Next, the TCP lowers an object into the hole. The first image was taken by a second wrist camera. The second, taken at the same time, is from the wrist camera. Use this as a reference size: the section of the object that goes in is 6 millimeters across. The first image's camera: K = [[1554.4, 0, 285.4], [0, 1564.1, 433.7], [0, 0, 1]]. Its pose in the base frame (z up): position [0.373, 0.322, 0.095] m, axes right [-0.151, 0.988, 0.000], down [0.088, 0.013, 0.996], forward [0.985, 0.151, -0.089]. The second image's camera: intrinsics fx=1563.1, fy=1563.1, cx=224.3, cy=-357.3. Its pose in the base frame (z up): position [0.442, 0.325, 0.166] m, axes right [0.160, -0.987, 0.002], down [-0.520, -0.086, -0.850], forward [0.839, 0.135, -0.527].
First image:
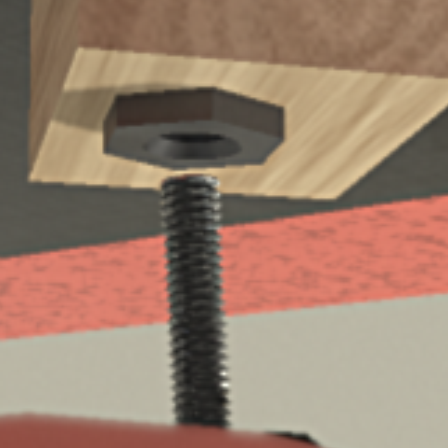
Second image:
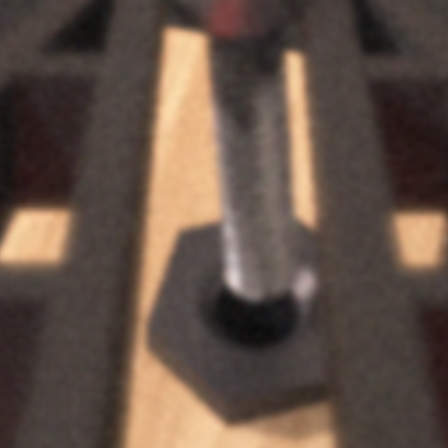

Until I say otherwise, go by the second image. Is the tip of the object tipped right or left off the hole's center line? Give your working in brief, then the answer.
Tip at [262, 269]
20 mm back along its center line: [250, 97]
If it were straight, that would be at [266, 96]
The difference has a component of 16.0 px left
At about 13.56 px/mm, that's 16.0 / 13.56 = 1.2 mm
Its rear end leans asin(1.2 / 20) = 3° that way, so its tip points right
=> Right

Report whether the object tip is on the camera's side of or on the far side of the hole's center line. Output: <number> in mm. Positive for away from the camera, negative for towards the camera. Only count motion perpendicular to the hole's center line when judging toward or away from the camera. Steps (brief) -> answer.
The second image: tip at [262, 269], hole at [257, 298]
The first image: tip at [189, 180], hole at [192, 146]
Let g be the gap along the axis, d the offset away from the second image's camera, and s the offset to the right in the second image
s ≈ 0.3 mm
In the second image it looks 2.1 mm out along the axis: 0.58 g + 0.81 d = 2.1
In the first image it looks 3.3 mm out along the axis: 0.96 g + 0.27 d + 0.01 s = 3.3
Solving: g = 3.4 mm, d = 0.2 mm
=> 0.2
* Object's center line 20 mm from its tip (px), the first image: [200, 384]
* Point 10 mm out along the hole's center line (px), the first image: [192, 248]
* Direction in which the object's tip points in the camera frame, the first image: [-0.06, -0.99, 0.09]
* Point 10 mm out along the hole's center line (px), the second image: [259, 218]
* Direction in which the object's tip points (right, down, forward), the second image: [0.06, 0.85, 0.53]
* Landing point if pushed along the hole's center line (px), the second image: [261, 295]
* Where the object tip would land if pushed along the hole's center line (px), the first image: [189, 147]

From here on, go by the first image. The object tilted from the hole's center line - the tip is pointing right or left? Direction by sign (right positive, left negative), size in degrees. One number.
-3
